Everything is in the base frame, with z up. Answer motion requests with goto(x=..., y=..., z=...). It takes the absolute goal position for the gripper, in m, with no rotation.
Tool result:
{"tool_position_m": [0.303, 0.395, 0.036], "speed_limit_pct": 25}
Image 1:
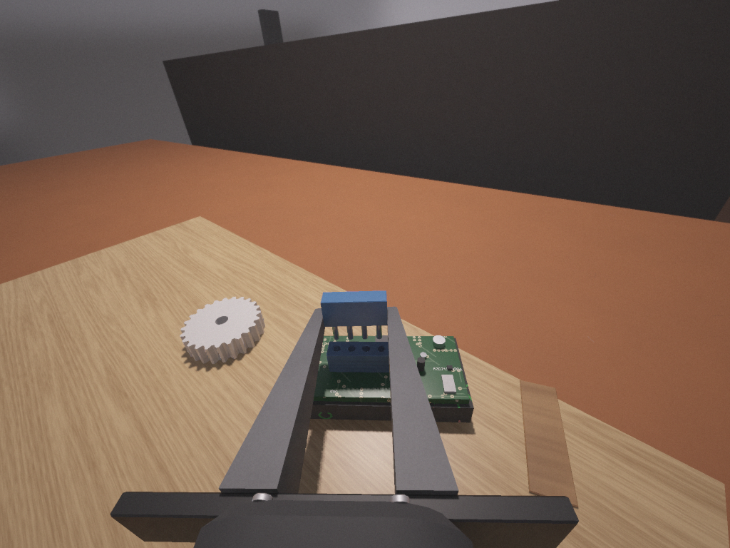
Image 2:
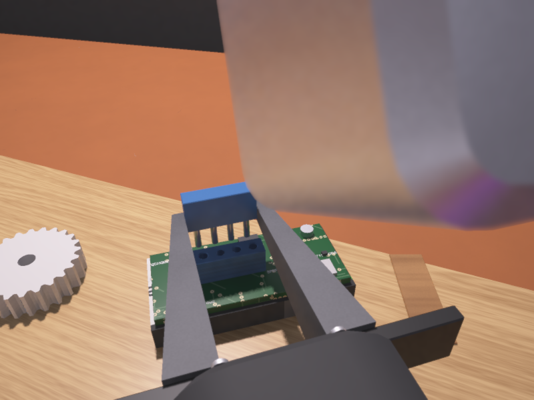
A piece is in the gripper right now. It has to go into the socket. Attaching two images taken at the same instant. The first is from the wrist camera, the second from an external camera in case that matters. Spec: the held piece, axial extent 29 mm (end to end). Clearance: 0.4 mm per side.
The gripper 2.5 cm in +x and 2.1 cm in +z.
goto(x=0.328, y=0.395, z=0.057)
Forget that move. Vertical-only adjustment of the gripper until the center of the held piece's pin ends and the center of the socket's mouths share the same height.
goto(x=0.303, y=0.395, z=0.036)
